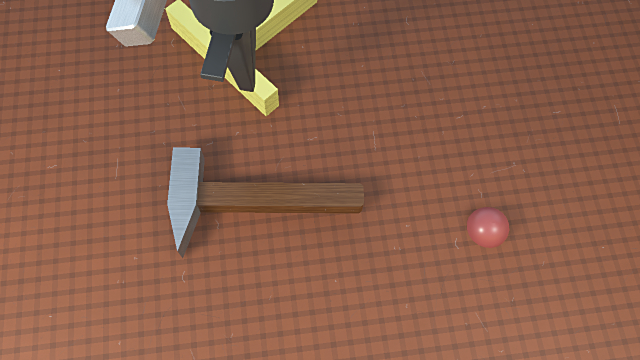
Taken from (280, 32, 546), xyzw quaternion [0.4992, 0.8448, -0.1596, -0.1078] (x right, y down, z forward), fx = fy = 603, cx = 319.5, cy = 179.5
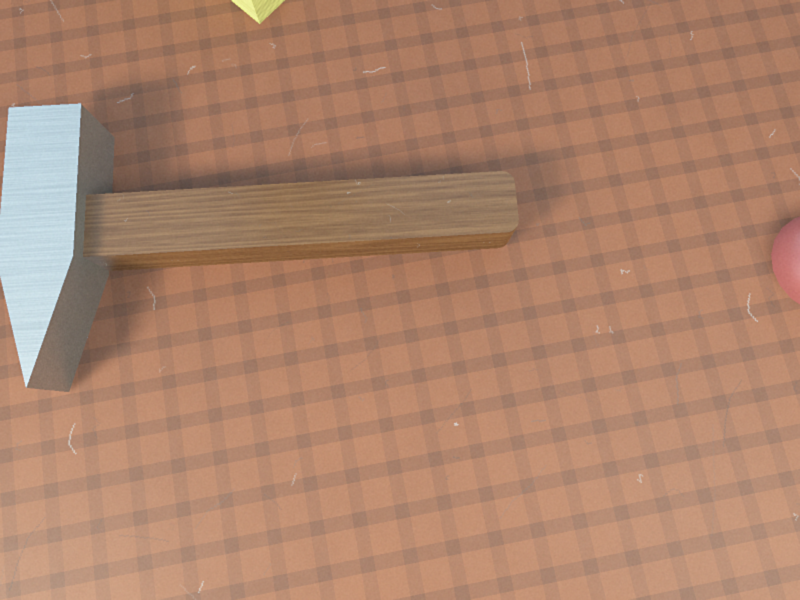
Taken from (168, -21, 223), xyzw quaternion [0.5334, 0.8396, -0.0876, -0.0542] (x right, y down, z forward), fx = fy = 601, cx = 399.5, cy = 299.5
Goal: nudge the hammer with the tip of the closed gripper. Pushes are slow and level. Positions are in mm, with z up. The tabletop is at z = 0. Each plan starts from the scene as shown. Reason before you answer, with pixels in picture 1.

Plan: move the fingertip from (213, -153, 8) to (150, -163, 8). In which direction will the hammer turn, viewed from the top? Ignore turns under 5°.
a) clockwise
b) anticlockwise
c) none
Center of mass: (194, 193)
Path: (164, 252) to (192, 191)
Looking along the push, its line passes 4 mm left of the center of mass.
The fingertip meets that side 54° from head-on, so it slides along it, and the force ends up right of the center of mass.
That turns it counterclockwise.
Answer: b

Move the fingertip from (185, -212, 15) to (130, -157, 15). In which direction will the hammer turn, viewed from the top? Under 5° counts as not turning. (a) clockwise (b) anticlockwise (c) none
Center of mass: (194, 193)
Path: (127, 195) to (208, 174)
Looking along the push, its line passes 14 mm left of the center of mass.
Pushing on the left turns it clockwise.
Answer: a

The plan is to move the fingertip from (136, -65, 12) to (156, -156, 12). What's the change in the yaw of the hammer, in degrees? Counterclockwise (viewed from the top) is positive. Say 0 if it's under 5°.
Center of mass: (194, 193)
Path: (289, 225) to (194, 197)
Looking along the push, its line passes 4 mm left of the center of mass.
The fingertip meets that side 74° from head-on, so it slides along it, and the force ends up right of the center of mass.
That turns it counterclockwise.
Answer: 14
